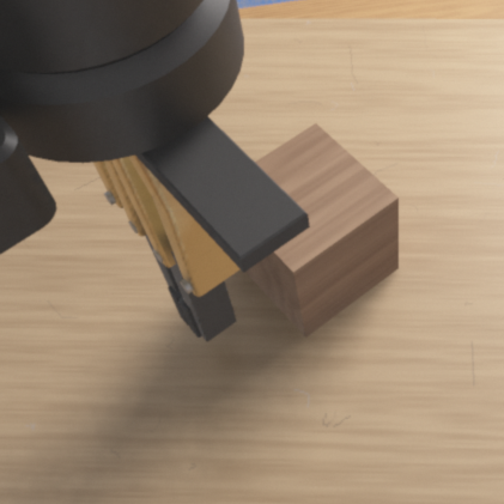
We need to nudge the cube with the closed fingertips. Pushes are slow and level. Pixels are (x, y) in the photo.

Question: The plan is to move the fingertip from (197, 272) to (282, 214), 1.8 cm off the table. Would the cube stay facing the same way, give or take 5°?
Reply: No
